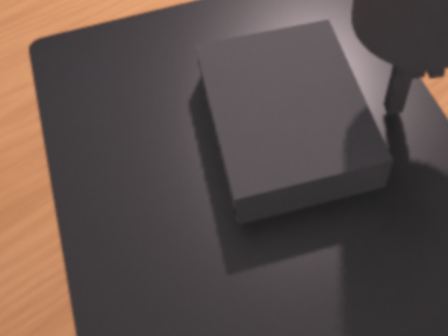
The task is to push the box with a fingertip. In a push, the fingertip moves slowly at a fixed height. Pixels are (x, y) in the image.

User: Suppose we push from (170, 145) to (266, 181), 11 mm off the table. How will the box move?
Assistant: It slides, and turns counterclockwise by about 20° (seen from above).
